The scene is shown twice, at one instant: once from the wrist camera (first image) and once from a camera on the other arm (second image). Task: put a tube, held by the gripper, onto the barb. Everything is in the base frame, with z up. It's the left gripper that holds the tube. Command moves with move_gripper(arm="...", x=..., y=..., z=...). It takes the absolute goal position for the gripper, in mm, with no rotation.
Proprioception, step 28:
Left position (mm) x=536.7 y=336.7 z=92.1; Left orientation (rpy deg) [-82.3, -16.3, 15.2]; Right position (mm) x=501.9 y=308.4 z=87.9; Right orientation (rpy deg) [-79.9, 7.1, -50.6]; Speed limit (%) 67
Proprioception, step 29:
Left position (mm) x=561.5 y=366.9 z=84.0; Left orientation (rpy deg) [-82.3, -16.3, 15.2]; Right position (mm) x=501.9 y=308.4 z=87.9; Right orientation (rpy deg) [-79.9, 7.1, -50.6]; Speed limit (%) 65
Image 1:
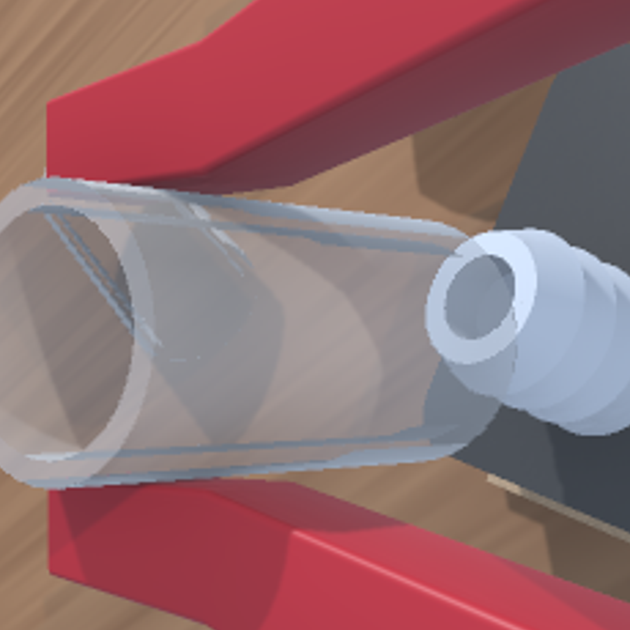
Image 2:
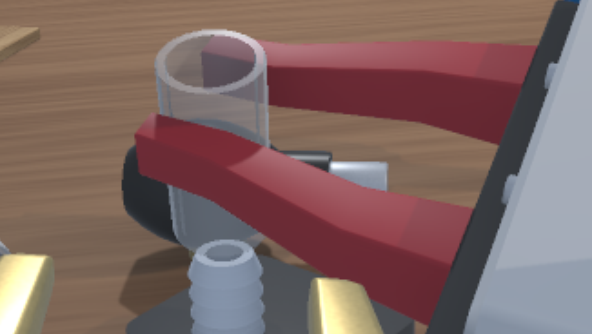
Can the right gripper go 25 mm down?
move_gripper(arm="right", x=501.9, y=308.4, z=62.9)

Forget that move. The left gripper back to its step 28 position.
move_gripper(arm="left", x=536.7, y=336.7, z=92.1)
